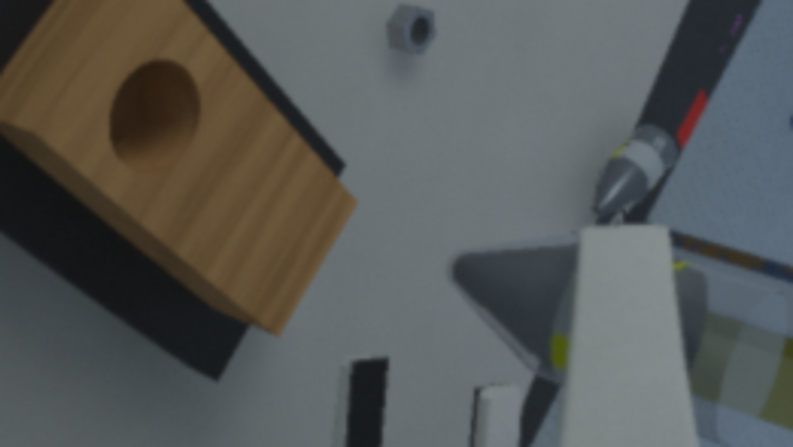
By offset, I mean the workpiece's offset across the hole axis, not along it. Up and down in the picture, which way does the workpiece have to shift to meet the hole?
Up

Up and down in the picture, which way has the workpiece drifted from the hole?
Down

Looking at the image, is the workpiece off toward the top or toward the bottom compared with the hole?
It's off toward the bottom of the image.

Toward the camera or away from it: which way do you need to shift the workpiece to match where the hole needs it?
Away
